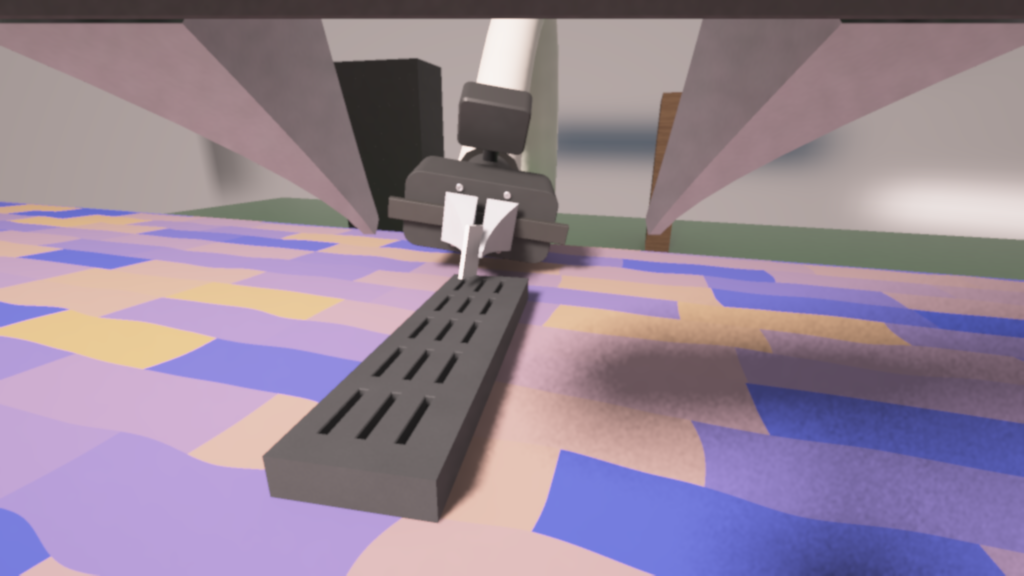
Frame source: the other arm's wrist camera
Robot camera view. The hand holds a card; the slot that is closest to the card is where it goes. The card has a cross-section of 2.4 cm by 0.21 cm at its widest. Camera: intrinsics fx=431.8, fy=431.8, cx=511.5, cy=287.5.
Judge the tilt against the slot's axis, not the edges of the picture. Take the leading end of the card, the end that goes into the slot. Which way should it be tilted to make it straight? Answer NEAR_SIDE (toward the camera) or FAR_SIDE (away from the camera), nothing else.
FAR_SIDE
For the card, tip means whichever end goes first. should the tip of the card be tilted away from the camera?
yes
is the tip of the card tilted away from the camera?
no
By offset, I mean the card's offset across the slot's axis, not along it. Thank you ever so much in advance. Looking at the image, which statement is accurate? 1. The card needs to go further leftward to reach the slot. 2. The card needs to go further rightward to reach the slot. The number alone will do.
1
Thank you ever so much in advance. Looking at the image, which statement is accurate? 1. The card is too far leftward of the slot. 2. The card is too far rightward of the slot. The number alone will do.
2
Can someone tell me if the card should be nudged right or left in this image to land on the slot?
It should be nudged left.
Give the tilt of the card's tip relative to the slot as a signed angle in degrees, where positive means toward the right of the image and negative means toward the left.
-9.0°
